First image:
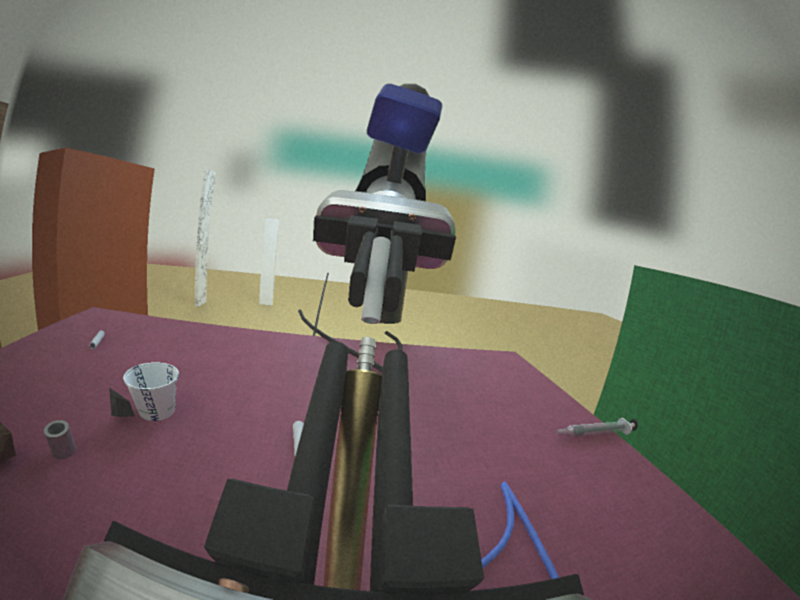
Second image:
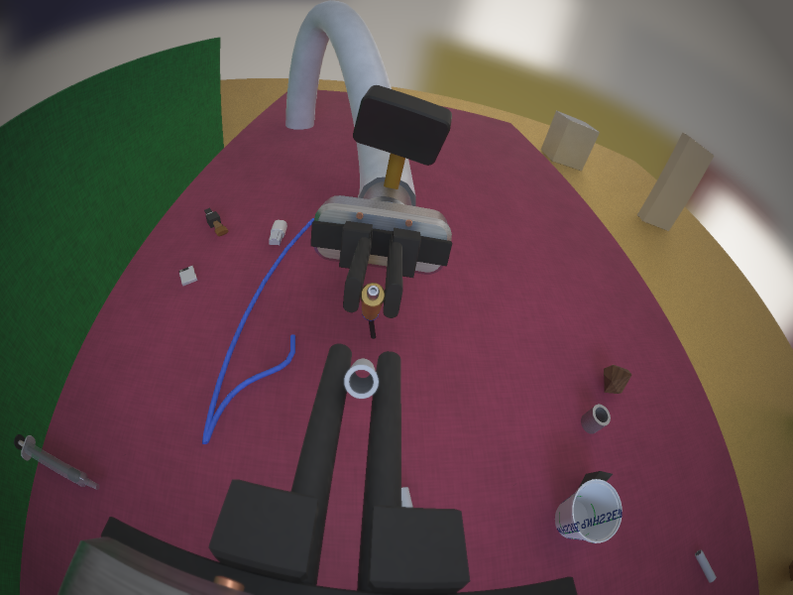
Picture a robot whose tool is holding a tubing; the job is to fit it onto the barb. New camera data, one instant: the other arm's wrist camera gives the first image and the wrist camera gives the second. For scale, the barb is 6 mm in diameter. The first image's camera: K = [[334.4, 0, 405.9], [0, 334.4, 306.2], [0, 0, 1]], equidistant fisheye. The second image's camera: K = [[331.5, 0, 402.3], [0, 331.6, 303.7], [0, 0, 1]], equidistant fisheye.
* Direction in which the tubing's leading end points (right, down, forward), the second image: [-0.11, 0.13, 0.99]
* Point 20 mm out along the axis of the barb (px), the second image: [374, 282]
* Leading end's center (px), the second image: [363, 369]
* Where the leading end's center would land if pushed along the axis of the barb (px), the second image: [363, 366]
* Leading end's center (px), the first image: [370, 320]
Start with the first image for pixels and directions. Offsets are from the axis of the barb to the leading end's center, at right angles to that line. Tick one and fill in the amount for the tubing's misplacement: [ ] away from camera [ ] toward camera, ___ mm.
Away from camera, 34.8 mm
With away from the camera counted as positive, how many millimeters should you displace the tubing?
-34.8 mm
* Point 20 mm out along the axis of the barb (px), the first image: [375, 287]
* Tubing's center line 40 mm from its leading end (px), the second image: [361, 380]
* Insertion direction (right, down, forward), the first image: [-0.09, 0.92, -0.39]
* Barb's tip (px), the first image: [368, 339]
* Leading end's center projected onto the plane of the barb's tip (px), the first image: [365, 360]
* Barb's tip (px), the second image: [373, 290]
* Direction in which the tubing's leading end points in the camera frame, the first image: [-0.09, 0.92, -0.39]
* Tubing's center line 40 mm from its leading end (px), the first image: [381, 248]
